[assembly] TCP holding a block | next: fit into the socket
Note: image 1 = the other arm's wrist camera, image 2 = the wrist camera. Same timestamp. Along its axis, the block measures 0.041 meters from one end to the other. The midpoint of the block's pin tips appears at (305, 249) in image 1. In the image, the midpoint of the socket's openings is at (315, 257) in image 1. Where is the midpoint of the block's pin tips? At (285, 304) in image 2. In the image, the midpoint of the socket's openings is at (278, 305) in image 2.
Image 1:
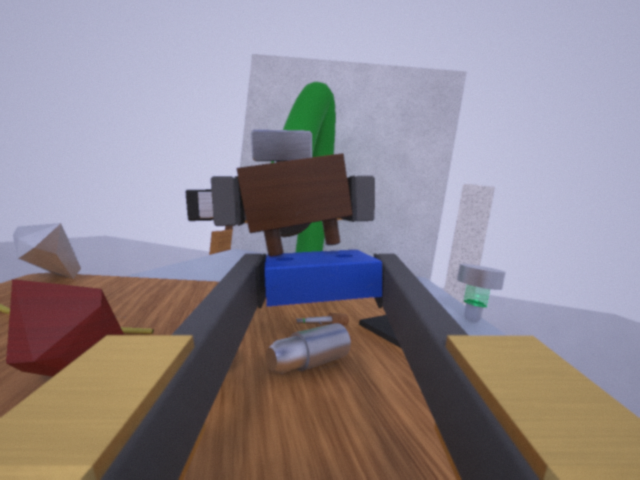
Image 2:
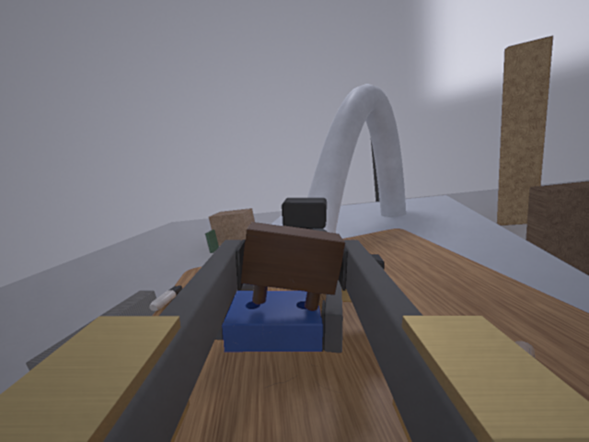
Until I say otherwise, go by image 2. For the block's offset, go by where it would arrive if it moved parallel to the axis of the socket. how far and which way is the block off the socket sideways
3.8 mm right
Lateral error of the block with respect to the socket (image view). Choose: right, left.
Right
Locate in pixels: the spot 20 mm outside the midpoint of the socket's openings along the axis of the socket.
(277, 272)
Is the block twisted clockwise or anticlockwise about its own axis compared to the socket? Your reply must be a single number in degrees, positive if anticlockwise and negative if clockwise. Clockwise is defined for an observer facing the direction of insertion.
0
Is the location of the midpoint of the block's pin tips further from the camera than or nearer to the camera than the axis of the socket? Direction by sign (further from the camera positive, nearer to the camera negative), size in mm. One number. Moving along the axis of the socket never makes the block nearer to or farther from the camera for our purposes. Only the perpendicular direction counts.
-4.9
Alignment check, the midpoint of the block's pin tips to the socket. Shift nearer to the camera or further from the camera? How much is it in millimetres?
further, 4.9 mm
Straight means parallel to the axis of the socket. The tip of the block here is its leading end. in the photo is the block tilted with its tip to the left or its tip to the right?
left
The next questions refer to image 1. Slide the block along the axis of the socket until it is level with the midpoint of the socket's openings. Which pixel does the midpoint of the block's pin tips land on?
(305, 256)
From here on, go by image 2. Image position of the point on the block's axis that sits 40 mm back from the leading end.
(295, 233)
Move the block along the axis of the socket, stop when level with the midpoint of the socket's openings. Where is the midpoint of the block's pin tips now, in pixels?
(285, 309)
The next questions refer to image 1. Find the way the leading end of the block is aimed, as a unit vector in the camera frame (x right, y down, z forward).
[0.16, 0.98, 0.15]
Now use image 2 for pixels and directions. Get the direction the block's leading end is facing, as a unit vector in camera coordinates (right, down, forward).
[-0.14, 0.96, 0.22]
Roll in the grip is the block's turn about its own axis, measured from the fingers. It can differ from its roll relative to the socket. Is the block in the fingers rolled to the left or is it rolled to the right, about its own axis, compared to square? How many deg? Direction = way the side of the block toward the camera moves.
0 deg
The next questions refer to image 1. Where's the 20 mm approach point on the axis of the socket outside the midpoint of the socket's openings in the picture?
(314, 215)
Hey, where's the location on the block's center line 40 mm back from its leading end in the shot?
(290, 165)
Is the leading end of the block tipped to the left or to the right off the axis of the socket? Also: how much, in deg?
right, 8 deg
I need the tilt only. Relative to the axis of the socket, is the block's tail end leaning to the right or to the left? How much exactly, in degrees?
left, 8 deg
